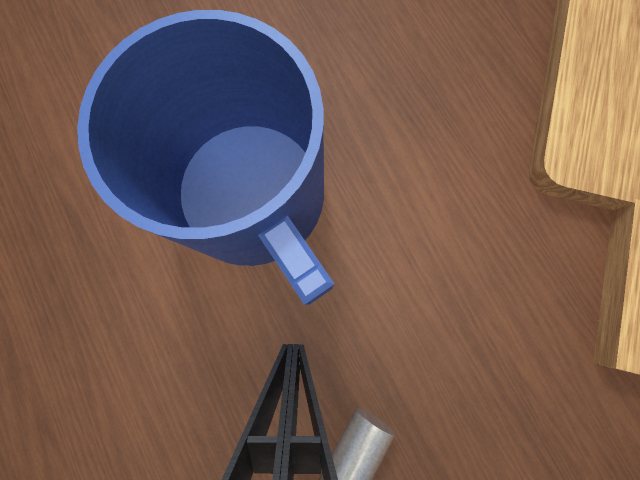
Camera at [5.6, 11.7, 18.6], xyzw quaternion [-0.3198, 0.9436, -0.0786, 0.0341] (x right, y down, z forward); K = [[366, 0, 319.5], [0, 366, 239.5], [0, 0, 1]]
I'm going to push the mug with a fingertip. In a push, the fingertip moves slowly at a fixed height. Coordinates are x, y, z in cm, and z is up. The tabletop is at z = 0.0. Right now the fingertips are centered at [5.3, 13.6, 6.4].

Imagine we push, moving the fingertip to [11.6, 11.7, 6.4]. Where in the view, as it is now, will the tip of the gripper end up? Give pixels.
[186, 195]

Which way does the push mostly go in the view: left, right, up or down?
up

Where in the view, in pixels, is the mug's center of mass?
[242, 180]

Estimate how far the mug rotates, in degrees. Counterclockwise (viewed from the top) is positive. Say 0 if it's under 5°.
-20

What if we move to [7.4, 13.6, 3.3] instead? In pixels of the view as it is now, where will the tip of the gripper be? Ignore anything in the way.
[261, 314]

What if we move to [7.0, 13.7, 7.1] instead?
[248, 328]
